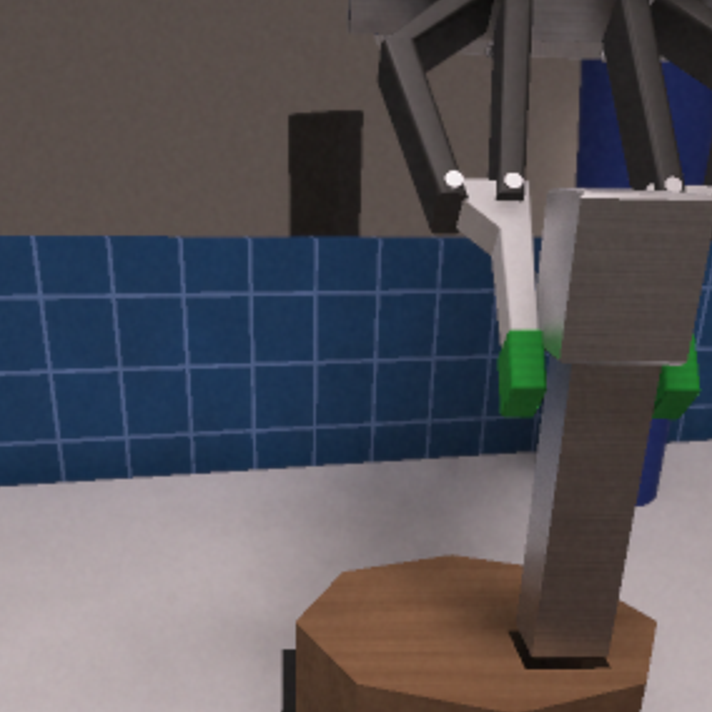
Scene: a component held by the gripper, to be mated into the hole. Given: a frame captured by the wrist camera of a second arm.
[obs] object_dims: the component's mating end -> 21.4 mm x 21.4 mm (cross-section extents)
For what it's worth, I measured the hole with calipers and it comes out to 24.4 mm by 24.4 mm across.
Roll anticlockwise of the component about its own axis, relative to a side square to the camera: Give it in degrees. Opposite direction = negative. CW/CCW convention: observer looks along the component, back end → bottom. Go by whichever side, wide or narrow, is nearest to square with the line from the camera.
18

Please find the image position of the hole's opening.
(557, 648)

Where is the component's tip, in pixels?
(559, 643)

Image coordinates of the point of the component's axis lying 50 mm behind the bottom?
(586, 470)

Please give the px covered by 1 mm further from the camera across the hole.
1.5

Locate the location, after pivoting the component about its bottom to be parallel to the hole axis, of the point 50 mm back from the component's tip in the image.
(586, 470)

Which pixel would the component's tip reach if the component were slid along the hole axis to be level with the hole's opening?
(559, 648)

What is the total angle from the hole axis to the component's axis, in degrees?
0 degrees
